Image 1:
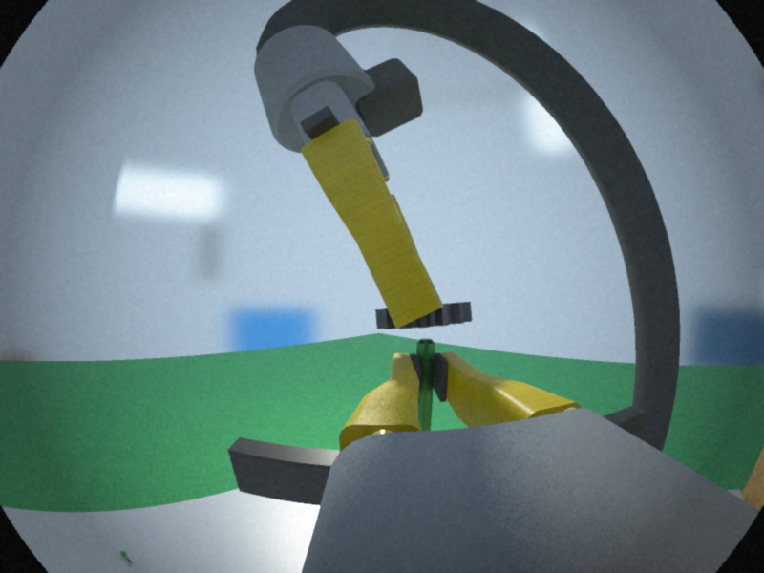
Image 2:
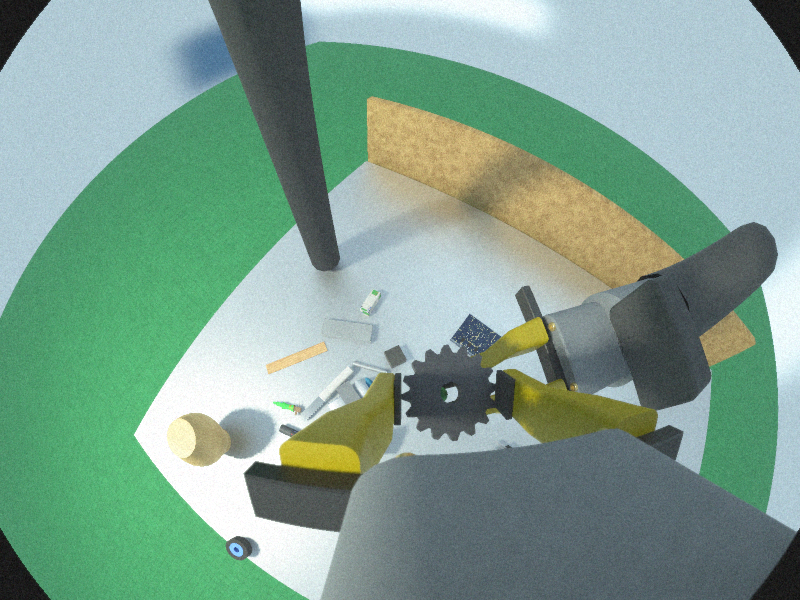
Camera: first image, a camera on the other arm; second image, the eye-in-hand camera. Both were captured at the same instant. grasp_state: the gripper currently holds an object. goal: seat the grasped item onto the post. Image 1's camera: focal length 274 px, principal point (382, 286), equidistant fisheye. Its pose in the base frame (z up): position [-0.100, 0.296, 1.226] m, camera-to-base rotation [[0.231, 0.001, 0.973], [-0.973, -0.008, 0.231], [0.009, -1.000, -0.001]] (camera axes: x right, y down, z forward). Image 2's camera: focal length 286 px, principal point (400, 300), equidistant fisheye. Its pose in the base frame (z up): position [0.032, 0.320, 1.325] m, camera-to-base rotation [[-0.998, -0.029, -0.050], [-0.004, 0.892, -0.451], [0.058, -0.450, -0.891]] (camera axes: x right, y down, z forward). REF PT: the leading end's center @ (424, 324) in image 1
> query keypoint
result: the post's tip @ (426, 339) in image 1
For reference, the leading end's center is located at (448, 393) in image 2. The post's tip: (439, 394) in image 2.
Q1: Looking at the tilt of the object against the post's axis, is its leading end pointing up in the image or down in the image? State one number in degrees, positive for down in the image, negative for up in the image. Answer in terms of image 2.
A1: -6
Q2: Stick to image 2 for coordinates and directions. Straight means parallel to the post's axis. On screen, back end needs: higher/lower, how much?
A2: Higher, 6°
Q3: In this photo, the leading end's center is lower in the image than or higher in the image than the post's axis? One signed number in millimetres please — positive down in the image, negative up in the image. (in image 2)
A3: 0.6
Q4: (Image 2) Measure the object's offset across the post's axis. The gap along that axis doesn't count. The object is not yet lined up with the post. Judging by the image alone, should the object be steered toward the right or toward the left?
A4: Toward the left
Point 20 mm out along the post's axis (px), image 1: (426, 289)
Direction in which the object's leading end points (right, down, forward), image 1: [0.08, 0.99, -0.10]
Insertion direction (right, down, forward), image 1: [-0.02, 1.00, -0.09]
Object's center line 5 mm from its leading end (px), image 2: (450, 392)
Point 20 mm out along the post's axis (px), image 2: (444, 386)
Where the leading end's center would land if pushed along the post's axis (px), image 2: (446, 395)
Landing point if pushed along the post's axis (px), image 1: (424, 339)
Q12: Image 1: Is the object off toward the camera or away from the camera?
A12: toward the camera
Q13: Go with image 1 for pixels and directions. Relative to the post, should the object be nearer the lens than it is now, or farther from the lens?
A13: Farther
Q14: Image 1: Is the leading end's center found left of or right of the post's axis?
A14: Left
